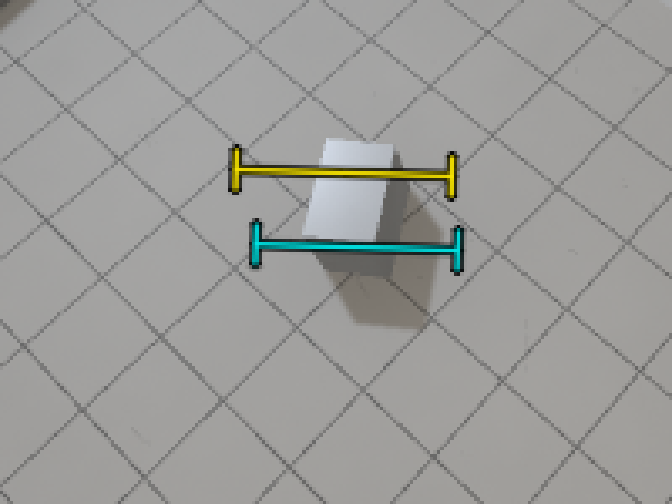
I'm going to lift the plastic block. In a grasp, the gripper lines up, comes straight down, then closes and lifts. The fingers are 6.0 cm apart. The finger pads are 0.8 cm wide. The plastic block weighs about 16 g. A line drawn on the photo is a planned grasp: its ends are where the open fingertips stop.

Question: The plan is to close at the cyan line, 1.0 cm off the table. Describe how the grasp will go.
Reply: It's held firmly, and lifts cleanly.
